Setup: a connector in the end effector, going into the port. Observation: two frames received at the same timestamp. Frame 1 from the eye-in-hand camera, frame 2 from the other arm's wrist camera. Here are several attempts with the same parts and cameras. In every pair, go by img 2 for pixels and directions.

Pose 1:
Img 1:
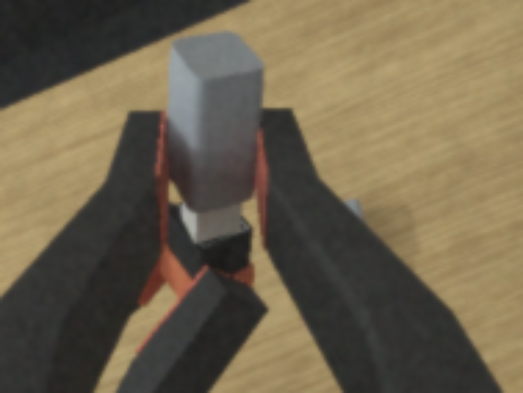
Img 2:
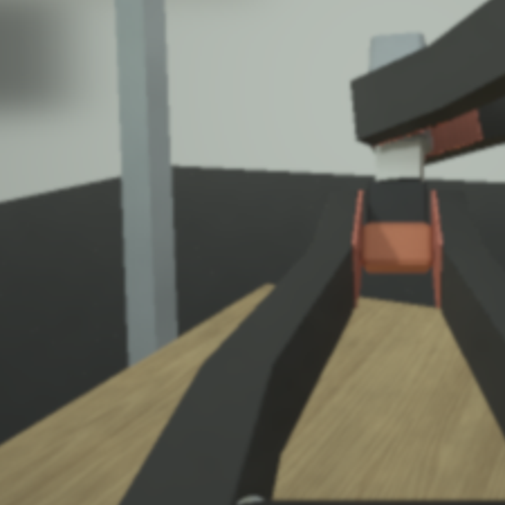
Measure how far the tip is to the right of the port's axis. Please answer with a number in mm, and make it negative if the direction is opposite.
0.9
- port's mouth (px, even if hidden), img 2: (397, 188)
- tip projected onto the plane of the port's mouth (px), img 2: (400, 187)

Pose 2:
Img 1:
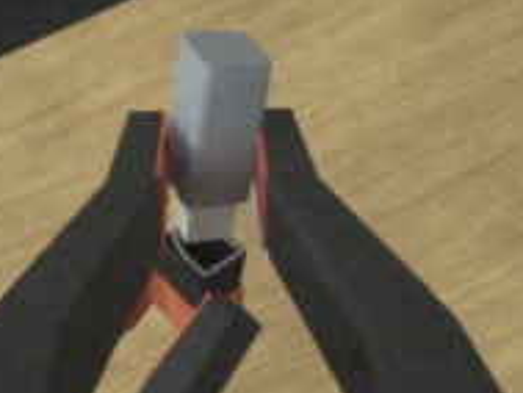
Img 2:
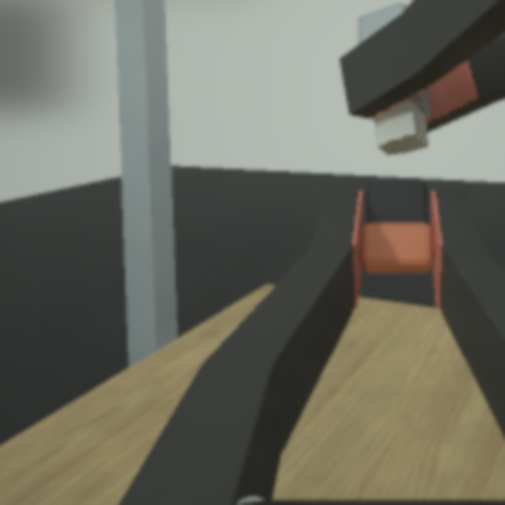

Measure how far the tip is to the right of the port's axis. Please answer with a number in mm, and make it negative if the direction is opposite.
1.5
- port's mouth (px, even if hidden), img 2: (397, 188)
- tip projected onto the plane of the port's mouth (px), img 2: (402, 184)

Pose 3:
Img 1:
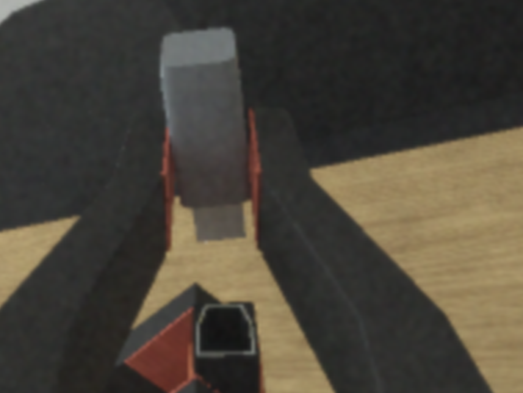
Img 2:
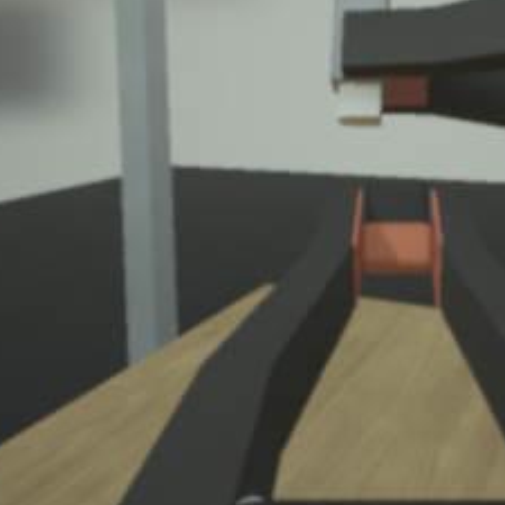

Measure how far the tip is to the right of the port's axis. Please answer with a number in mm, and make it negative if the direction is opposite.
-12.4
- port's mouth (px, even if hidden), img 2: (397, 188)
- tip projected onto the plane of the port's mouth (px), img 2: (357, 188)

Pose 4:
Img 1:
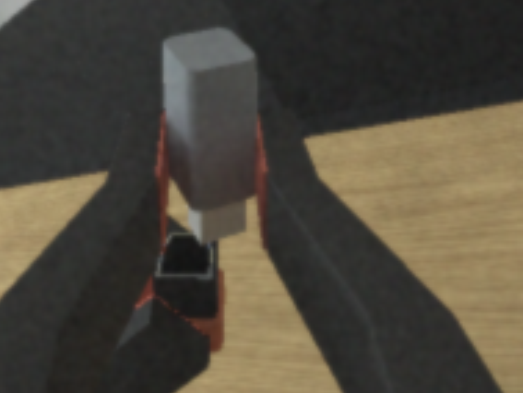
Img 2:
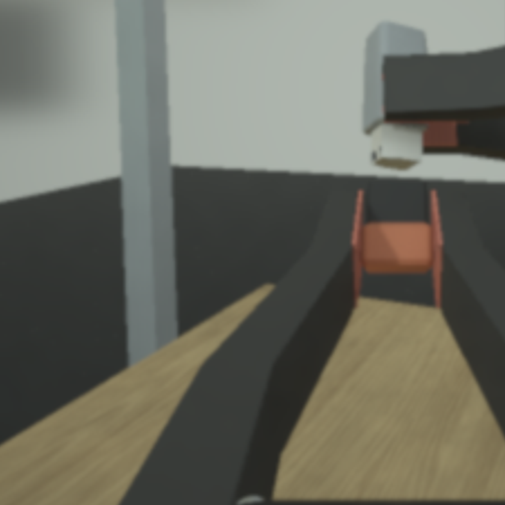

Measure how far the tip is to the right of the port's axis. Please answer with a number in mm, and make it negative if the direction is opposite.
-0.6
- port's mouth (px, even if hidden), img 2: (397, 188)
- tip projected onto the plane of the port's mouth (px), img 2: (395, 194)

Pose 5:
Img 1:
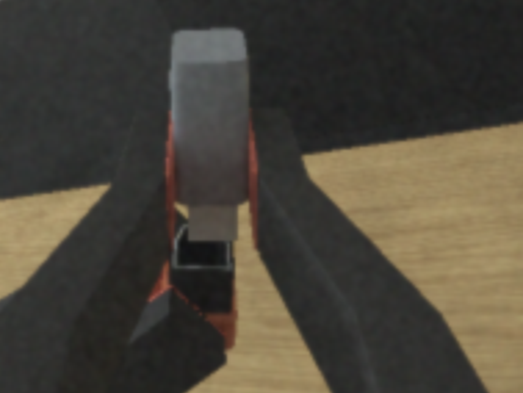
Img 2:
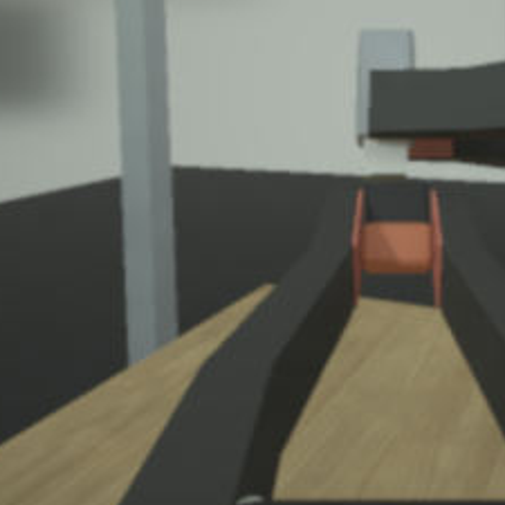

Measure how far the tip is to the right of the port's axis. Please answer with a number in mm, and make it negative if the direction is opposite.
-3.8
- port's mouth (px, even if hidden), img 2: (397, 188)
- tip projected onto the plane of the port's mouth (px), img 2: (385, 190)
